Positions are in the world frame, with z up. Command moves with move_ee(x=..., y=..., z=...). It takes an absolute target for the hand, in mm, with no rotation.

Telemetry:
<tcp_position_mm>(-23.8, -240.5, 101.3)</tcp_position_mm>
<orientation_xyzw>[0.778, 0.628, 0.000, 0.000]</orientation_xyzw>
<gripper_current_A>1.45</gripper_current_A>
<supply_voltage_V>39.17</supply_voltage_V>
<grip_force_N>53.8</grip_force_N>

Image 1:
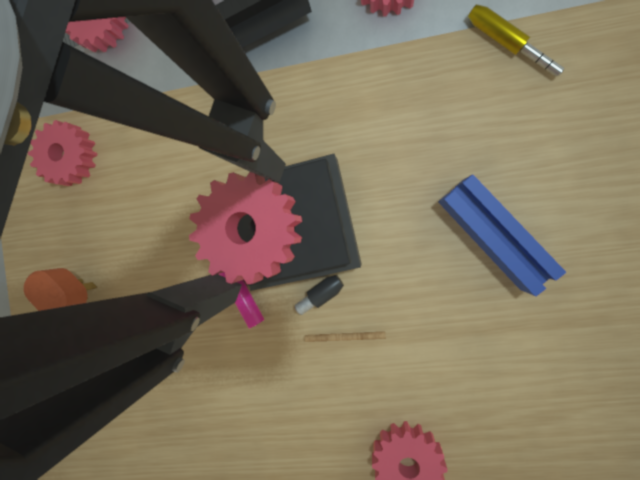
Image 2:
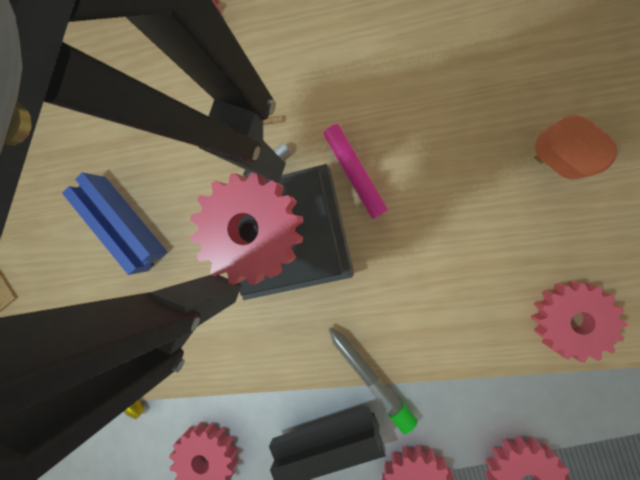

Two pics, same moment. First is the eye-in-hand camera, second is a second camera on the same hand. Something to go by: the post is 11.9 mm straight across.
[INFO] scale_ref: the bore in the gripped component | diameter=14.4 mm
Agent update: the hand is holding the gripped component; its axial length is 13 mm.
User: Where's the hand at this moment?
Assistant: (-23.8, -240.5, 101.3)
